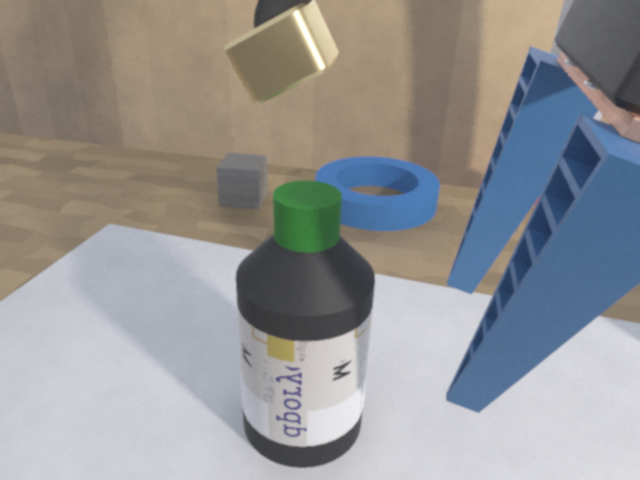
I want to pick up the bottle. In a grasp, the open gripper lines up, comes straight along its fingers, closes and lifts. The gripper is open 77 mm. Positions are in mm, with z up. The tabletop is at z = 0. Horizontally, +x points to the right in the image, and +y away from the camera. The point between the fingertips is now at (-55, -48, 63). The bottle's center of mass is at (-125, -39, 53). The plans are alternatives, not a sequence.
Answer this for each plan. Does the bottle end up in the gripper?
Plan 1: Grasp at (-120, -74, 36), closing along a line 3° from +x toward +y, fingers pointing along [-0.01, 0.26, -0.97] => No
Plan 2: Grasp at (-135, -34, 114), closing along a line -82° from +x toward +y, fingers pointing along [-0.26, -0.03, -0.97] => Yes
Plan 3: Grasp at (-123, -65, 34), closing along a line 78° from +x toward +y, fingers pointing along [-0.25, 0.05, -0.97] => No
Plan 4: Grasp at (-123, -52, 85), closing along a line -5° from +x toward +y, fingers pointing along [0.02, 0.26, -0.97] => Yes
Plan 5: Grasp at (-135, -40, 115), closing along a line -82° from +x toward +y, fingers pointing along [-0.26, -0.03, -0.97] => Yes
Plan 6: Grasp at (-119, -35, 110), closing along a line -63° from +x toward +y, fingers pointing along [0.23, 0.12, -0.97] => Yes
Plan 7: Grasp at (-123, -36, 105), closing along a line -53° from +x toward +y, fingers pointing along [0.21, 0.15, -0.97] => Yes
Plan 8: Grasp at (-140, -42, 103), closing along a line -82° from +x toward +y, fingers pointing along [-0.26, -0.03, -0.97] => Yes
